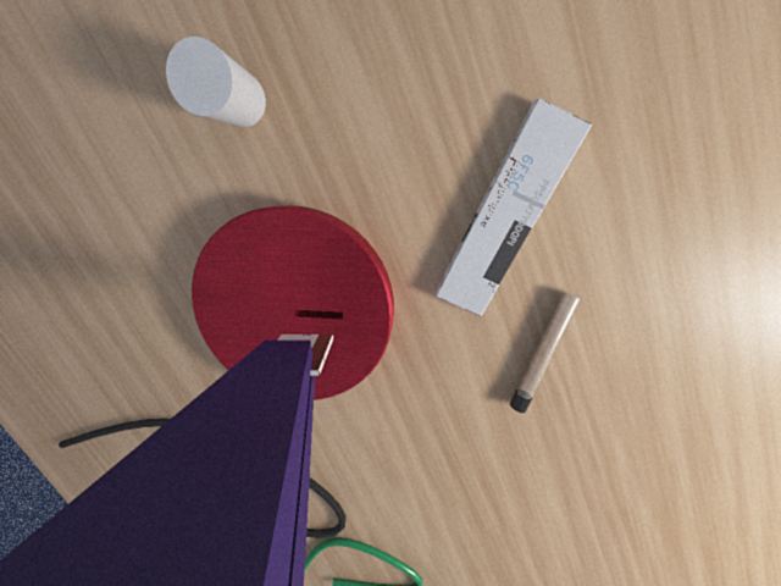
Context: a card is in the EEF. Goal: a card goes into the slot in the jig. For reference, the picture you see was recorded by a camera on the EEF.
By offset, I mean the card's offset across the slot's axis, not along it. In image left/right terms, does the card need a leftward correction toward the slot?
Yes
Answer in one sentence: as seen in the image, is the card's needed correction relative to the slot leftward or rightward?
Its needed correction is leftward.
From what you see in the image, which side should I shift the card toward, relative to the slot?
The left
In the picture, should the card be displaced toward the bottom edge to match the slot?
No
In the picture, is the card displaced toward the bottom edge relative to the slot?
Yes
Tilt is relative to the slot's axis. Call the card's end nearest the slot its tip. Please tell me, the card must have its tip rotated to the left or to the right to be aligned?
To the right.
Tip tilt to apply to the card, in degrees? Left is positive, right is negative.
-5.2°
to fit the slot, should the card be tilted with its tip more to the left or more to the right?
right
